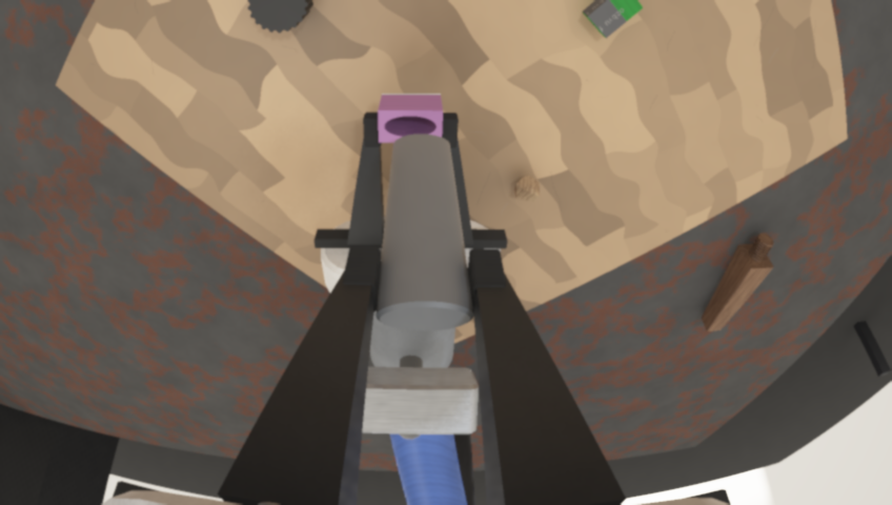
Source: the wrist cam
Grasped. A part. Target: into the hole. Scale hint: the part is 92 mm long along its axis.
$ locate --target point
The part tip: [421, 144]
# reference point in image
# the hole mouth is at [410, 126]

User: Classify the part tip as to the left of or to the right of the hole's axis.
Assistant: Right

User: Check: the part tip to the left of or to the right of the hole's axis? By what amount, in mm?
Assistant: Right, 4.7 mm

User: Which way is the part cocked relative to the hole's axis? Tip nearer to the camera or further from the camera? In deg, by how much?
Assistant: 0°

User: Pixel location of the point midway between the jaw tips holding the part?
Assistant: [424, 261]

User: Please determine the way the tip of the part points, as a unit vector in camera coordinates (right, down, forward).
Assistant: [-0.04, -0.61, 0.79]

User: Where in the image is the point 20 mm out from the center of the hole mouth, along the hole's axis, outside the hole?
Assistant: [409, 146]

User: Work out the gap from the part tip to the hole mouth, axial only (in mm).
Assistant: 18.2 mm

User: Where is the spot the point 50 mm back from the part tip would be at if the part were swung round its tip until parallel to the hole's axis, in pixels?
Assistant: [422, 214]

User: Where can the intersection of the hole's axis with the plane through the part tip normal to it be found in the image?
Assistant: [409, 144]

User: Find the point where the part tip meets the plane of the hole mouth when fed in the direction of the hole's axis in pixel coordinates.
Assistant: [421, 126]
